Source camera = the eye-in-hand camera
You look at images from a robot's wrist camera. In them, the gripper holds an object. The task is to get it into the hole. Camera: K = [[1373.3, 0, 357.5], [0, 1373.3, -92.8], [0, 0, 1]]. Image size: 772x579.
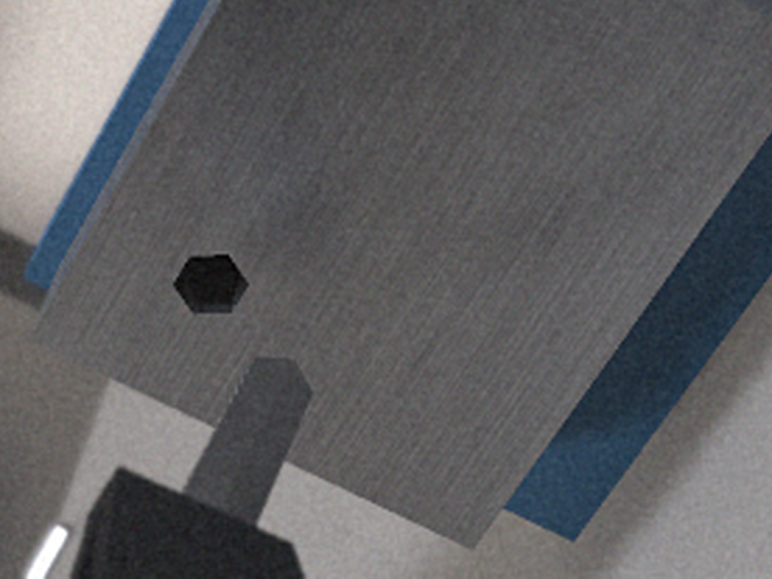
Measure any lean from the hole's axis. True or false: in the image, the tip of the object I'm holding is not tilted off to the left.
True

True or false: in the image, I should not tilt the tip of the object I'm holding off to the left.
False

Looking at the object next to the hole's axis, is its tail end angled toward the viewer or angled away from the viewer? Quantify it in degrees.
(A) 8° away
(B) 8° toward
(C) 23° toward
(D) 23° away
B

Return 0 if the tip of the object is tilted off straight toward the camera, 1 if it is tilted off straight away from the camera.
1

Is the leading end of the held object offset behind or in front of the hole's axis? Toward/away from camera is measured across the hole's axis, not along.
Behind

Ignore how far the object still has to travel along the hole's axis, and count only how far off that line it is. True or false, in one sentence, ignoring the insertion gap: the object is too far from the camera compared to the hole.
True, it is too far from the camera.

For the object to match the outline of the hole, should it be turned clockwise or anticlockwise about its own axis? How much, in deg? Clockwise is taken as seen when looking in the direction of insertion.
0°
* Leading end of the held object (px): [276, 387]
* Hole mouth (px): [210, 284]
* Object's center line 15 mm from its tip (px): [226, 490]
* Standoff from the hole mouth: 10.9 mm
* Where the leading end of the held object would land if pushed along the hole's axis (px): [284, 307]
